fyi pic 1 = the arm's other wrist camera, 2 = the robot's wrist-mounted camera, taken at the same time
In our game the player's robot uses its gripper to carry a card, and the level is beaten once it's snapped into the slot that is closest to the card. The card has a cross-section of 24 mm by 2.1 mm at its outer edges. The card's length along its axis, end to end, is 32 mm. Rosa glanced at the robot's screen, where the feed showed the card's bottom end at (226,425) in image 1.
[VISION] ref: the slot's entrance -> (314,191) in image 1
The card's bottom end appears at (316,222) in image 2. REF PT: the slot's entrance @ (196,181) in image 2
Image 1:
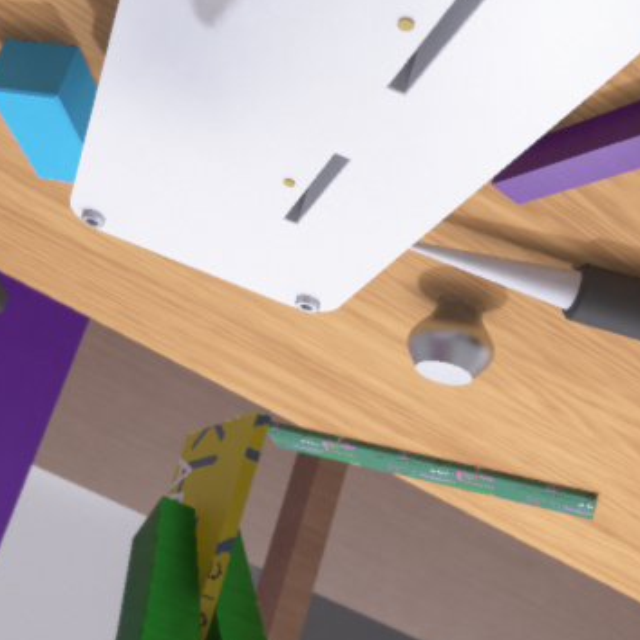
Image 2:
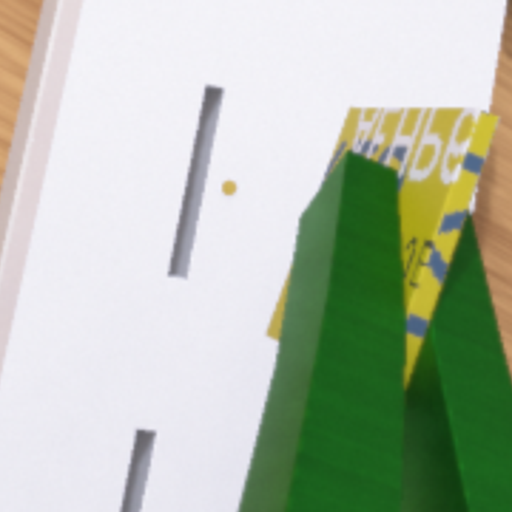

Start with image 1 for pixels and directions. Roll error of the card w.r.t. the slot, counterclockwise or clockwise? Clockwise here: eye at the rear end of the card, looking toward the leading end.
Clockwise

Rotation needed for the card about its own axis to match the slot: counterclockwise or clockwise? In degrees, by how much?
Counterclockwise, 11 degrees

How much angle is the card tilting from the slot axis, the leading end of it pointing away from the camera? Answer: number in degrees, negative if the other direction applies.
0

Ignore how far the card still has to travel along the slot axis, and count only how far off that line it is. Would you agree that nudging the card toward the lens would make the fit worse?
Yes
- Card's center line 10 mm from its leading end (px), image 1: (206,489)
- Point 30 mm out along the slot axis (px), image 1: (260,356)
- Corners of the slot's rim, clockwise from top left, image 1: (334,153), (350,159), (296,224), (283,219)
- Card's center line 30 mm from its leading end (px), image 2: (431,250)
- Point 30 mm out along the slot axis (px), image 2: (265,193)
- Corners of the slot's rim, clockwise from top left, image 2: (206,84), (224,88), (187,279), (168,276)
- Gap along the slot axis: 42.5 mm
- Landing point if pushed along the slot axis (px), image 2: (208,199)
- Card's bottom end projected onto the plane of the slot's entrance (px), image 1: (306,181)
